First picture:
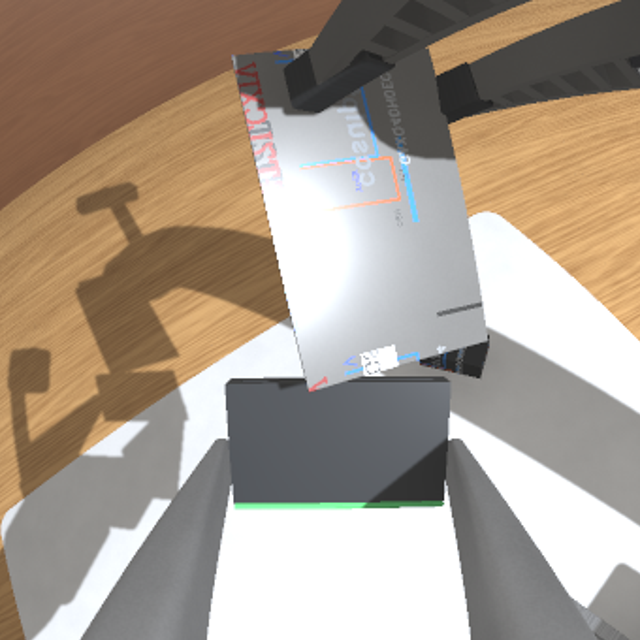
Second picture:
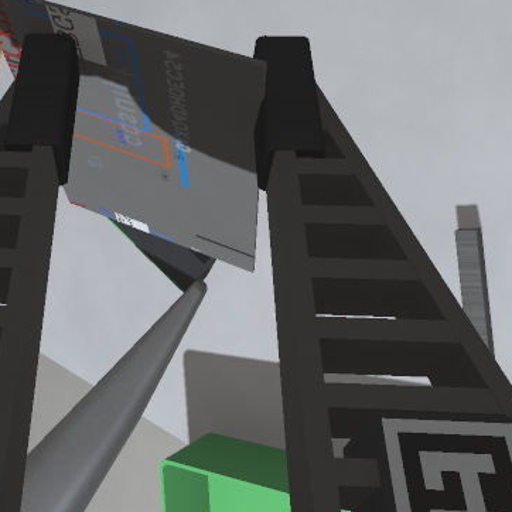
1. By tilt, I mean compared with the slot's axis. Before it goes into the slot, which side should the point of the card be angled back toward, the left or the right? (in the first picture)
It should be angled back toward the left.
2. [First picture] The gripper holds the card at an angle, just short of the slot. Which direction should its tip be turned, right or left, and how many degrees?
Left, 11 degrees
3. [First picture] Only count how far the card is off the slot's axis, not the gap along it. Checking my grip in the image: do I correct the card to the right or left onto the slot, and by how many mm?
Left, 18.1 mm
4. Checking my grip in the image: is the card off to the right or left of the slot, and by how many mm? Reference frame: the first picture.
Right, 18.1 mm
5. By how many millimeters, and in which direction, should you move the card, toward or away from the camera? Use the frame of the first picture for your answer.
8.0 mm away from the camera
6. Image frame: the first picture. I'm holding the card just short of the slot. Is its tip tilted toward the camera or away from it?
Away from the camera.
